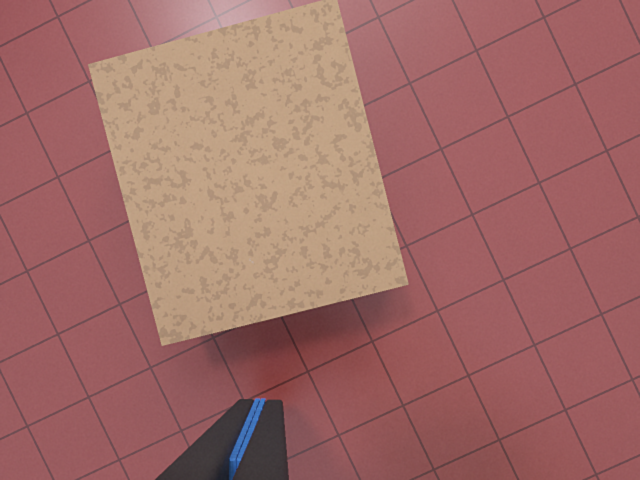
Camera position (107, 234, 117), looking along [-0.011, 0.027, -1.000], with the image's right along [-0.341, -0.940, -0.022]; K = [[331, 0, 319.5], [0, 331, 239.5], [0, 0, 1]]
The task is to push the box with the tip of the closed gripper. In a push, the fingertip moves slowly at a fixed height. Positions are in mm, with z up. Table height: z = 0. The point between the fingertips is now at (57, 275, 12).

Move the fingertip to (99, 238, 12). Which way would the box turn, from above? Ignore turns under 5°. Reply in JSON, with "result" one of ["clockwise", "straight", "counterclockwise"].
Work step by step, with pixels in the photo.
The push goes from (260, 422) to (322, 263).
In the photo, it goes mostly up.
The center of mass is at (256, 180).
The push's line passes right of the center of mass.
Pushing up, right of the center of mass, turns it counterclockwise.
Answer: {"result": "counterclockwise"}

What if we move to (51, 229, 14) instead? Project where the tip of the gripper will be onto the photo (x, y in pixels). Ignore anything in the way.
(400, 398)

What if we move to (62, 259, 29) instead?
(295, 422)
